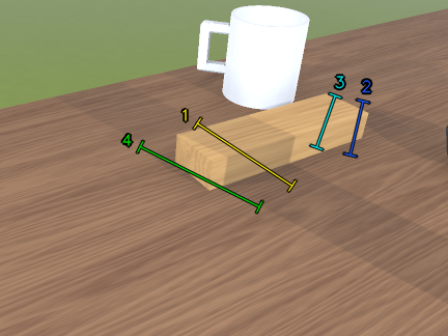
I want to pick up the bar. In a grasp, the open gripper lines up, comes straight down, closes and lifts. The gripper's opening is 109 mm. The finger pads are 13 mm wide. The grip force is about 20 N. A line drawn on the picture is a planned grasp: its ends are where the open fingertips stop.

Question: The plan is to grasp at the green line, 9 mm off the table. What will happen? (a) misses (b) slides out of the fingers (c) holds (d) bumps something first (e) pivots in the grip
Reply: b
